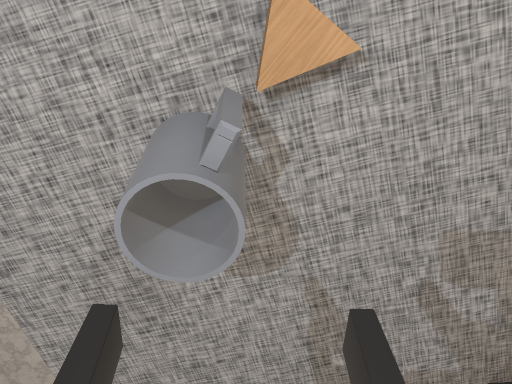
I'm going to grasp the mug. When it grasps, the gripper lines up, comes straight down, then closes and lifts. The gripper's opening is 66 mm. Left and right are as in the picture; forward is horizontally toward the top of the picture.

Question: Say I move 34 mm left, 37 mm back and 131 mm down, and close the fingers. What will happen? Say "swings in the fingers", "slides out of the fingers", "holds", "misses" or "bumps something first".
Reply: bumps something first
